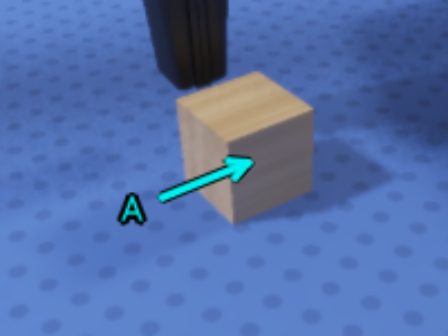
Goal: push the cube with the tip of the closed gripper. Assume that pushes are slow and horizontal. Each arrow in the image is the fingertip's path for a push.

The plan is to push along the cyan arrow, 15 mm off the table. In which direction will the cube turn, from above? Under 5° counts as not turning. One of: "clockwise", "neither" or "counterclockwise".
counterclockwise
